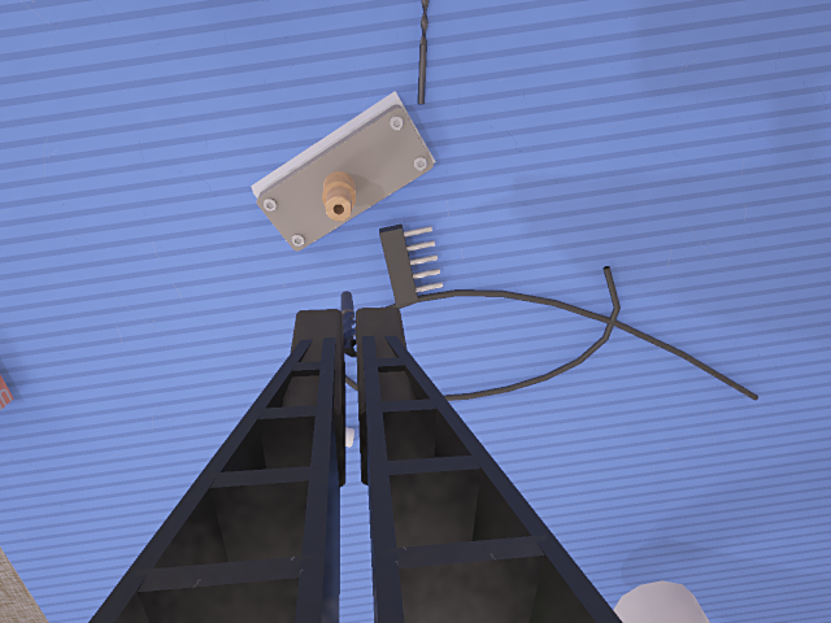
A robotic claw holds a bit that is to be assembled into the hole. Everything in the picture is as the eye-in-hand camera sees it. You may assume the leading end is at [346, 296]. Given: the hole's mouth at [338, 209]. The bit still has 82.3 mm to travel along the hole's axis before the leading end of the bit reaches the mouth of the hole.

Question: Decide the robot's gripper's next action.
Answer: Tilt the bit's back end 18 degrees to the far side, pivoting on its leading end. Move the bit 0.003 m left and 0.002 m to the far side. Then push it straight in.
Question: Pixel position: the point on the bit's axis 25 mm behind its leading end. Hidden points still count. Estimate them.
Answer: [347, 315]
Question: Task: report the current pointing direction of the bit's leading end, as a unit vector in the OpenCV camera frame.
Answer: [-0.14, -0.22, 0.97]
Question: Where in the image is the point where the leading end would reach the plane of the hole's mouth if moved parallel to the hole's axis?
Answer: [346, 205]
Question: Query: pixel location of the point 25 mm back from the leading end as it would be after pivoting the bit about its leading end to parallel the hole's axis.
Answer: [346, 342]
